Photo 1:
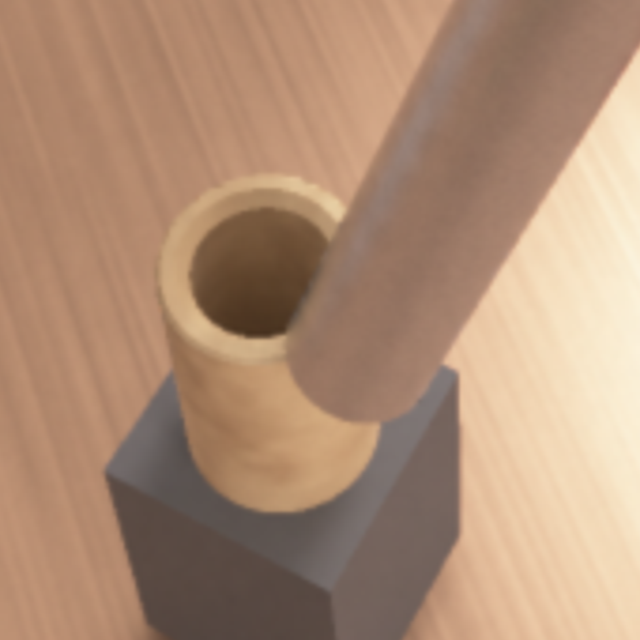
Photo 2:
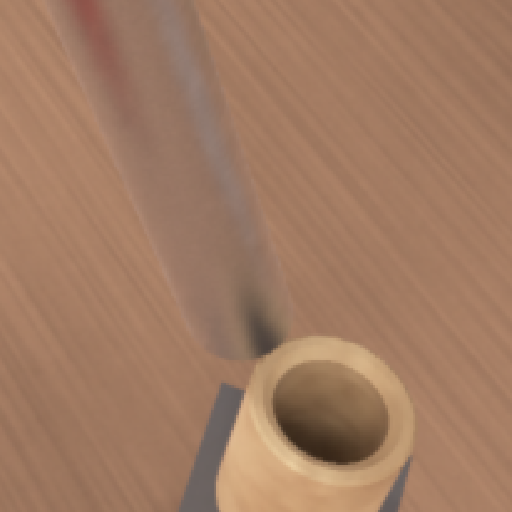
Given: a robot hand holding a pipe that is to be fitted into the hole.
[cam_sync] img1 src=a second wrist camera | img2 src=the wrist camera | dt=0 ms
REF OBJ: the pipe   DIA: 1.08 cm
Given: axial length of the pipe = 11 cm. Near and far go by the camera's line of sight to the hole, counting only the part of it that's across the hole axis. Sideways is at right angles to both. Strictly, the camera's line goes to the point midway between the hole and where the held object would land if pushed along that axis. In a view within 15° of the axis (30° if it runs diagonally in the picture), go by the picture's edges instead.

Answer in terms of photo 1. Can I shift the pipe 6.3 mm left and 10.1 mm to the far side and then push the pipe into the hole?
No. Swing the pipe's tail end 16° left and 3° to the far side, pivoting on its tip. Then make that move, and push it straight in.
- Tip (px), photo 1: [358, 352]
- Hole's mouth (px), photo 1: [261, 264]
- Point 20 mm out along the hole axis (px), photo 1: [241, 119]
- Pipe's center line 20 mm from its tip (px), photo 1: [435, 216]
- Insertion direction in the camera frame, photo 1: [0.01, 0.64, 0.77]
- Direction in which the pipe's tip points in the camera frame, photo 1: [-0.28, 0.61, 0.74]
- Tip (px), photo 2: [238, 311]
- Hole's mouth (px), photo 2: [332, 406]
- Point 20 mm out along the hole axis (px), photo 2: [372, 317]
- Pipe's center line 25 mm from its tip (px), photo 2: [194, 196]
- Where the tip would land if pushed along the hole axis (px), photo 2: [233, 327]
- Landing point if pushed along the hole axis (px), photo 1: [360, 377]
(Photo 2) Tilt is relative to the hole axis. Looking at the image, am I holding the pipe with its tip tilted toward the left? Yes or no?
No
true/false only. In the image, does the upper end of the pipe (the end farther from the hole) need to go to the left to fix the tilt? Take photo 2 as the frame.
false
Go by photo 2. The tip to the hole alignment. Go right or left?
Right
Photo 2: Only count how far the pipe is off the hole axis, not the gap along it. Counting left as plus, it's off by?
11.2 mm
